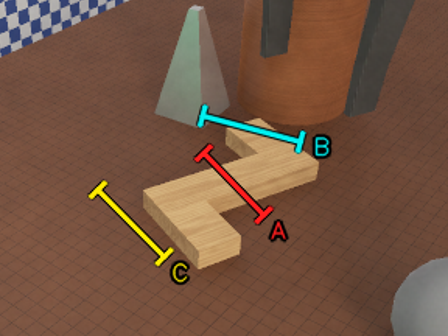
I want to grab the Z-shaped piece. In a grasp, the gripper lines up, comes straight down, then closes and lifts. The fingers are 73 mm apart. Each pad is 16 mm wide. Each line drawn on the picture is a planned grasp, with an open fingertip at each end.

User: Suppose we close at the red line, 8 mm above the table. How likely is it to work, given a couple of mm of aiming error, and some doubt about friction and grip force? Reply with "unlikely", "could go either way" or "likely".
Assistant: likely
